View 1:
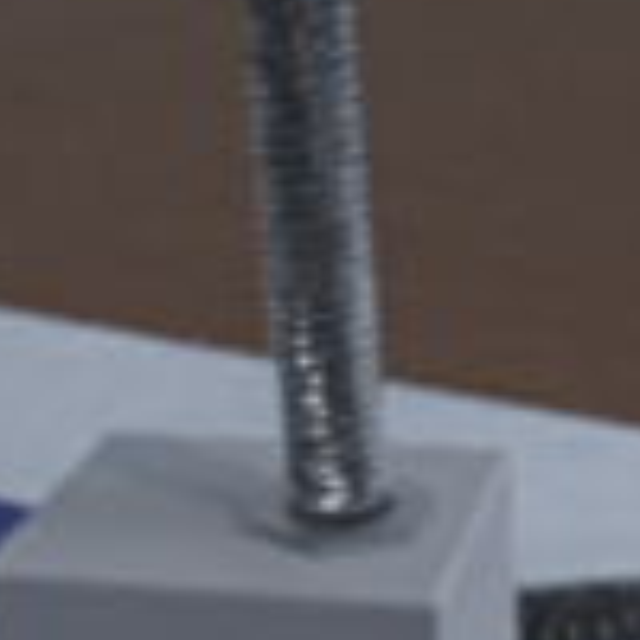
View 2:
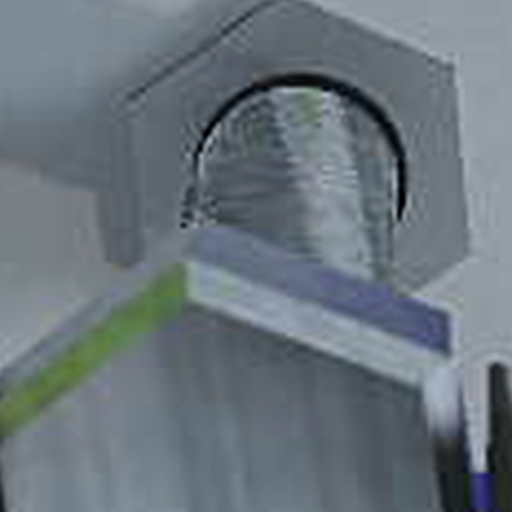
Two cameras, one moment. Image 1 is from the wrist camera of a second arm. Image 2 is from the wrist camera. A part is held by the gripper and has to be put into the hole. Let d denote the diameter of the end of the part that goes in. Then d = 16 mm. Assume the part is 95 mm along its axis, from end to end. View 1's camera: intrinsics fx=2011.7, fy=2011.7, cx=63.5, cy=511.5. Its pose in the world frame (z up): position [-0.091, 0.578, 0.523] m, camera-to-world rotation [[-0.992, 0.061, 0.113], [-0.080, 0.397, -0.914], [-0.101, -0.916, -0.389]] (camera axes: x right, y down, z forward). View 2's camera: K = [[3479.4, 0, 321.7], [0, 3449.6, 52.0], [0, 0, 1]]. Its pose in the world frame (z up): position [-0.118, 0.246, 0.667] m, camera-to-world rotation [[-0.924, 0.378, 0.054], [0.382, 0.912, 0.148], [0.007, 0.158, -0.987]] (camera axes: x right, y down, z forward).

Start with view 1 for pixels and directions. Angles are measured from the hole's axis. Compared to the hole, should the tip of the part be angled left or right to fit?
Left.
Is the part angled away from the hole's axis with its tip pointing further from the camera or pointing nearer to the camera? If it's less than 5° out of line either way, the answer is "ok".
ok
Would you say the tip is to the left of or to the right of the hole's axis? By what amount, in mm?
0.2 mm left
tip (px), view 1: (338, 494)
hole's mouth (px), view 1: (340, 504)
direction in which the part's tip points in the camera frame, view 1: [0.13, 0.92, 0.37]
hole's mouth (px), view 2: (300, 178)
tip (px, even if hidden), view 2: (297, 182)
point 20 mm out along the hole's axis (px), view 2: (300, 232)
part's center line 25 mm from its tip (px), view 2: (284, 249)
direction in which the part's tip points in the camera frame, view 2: [0.03, -0.15, 0.99]
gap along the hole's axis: 1.7 mm
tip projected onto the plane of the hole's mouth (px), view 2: (297, 178)
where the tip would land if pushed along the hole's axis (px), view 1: (338, 504)
